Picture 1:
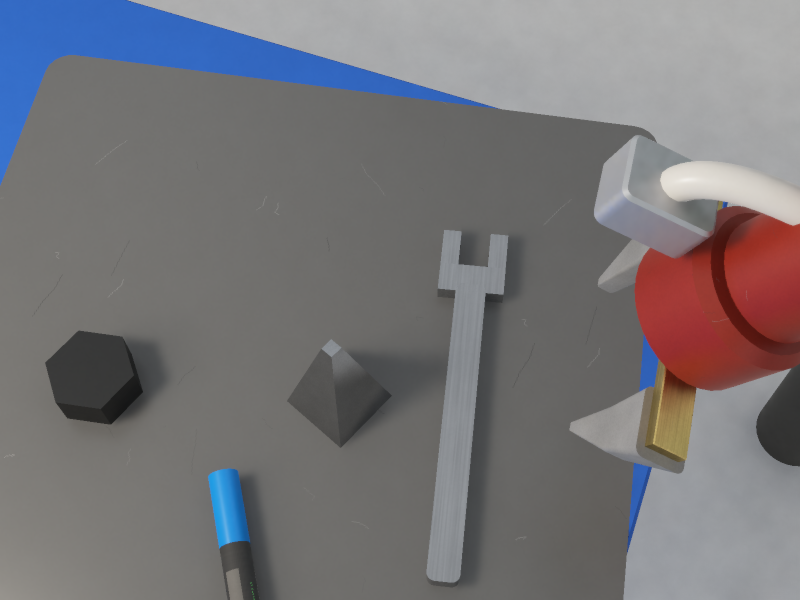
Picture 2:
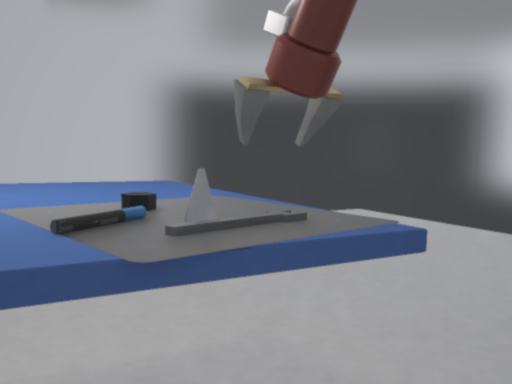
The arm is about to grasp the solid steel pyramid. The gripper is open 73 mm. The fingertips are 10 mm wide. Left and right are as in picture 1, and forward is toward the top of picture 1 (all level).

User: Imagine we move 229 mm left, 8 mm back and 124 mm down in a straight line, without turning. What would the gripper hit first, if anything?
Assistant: The solid steel pyramid
